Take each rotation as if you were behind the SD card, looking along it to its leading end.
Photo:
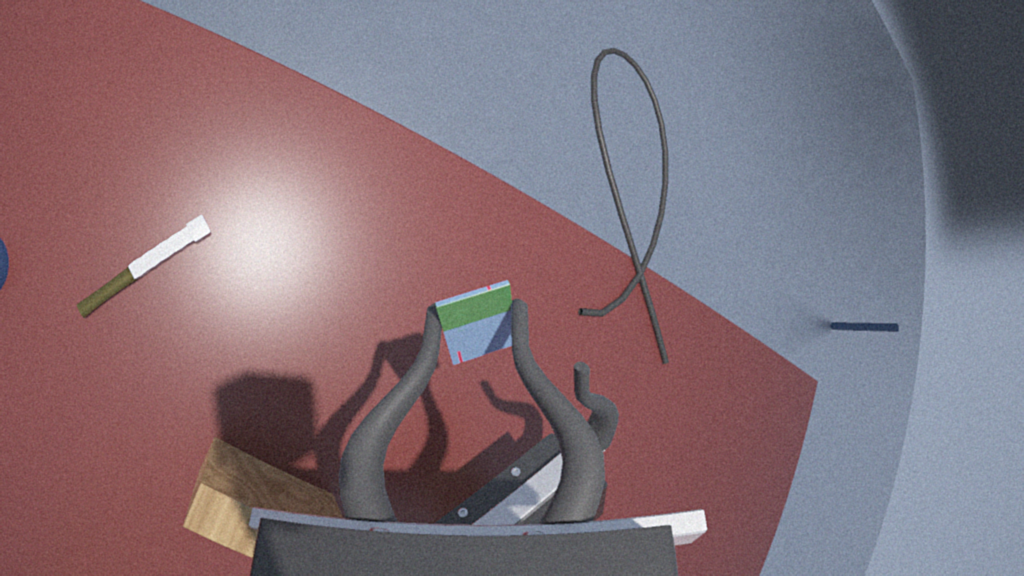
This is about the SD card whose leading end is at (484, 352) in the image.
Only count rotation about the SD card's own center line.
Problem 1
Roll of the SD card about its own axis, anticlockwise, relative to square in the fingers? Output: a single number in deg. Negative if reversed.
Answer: 20
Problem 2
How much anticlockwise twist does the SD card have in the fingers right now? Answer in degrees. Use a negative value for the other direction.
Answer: 20
